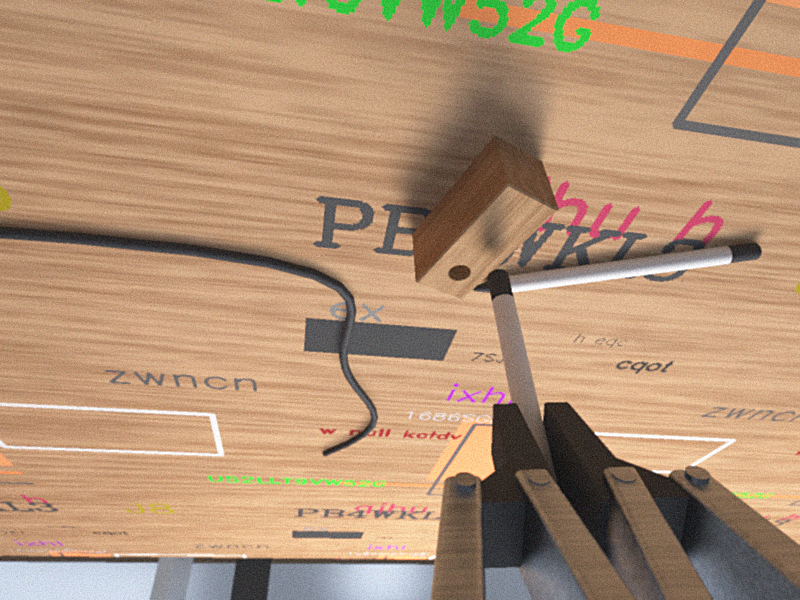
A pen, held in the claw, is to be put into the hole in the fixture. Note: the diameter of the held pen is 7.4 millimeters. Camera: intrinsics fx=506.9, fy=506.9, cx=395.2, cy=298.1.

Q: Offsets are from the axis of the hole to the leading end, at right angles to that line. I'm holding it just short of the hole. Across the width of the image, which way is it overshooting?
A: To the right.

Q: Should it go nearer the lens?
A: No

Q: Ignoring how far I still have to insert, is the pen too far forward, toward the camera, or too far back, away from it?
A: It's too far forward.

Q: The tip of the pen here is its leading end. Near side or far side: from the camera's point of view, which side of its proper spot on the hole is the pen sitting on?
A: Near side
